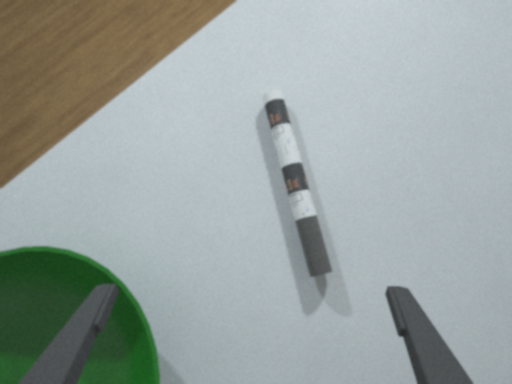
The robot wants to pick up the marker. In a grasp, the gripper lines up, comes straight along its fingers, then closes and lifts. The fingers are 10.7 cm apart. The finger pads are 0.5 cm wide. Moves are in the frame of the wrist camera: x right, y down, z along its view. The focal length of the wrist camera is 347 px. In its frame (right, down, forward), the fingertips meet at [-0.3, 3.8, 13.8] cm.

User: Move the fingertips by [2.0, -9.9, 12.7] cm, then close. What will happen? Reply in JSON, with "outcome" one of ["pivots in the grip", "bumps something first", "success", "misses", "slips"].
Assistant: {"outcome": "success"}

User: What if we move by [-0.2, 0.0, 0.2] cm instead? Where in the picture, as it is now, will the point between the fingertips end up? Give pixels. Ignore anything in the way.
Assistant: [244, 287]

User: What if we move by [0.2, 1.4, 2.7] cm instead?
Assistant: [254, 301]

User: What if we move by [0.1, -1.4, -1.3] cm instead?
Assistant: [250, 258]

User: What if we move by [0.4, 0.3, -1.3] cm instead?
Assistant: [259, 308]
